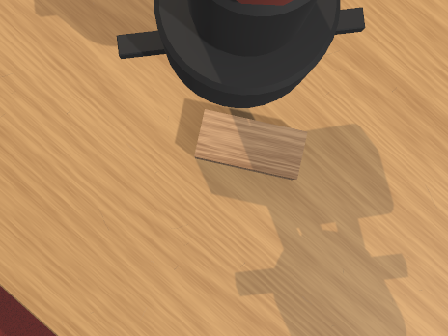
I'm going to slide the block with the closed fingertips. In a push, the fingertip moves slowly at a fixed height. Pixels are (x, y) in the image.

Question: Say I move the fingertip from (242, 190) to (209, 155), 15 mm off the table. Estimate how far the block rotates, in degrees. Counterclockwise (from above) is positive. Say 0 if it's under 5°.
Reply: -11
